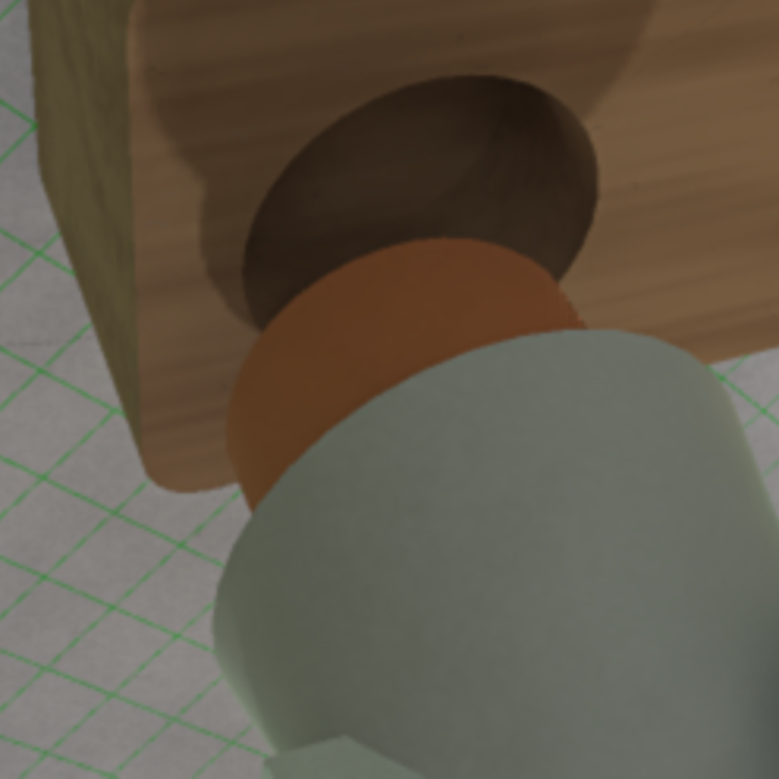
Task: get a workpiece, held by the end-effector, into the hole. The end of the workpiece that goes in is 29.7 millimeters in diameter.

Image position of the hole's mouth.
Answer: [426, 233]
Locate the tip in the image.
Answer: [398, 377]
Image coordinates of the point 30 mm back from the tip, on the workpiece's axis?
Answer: [552, 668]
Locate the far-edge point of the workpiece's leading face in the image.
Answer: [454, 471]
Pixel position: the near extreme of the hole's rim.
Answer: [359, 106]
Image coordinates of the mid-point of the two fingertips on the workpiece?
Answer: [639, 750]
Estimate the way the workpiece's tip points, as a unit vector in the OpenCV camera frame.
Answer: [-0.40, -0.54, 0.74]
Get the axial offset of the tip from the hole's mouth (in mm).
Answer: 9.2 mm
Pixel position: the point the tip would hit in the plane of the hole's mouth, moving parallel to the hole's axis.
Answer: [360, 303]
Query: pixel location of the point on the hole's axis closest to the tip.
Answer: [468, 304]
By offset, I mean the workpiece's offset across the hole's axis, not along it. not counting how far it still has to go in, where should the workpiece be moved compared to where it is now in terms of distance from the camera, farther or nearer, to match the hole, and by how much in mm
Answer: nearer, 3.3 mm
